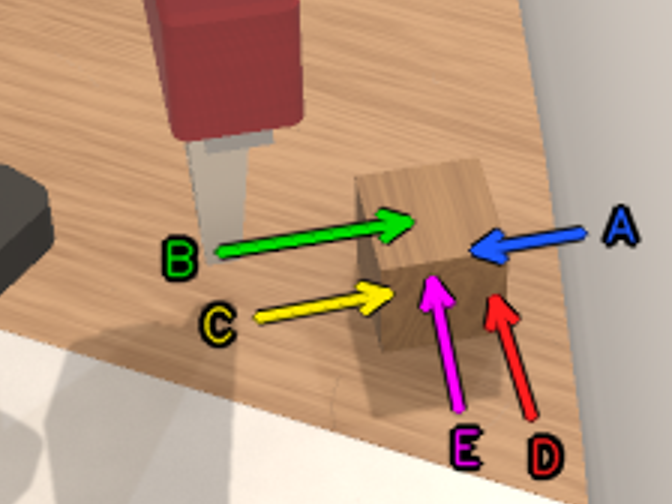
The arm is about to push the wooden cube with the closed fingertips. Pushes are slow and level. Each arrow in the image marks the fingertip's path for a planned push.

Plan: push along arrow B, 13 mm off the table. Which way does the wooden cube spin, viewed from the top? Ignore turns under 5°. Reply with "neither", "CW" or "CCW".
CW
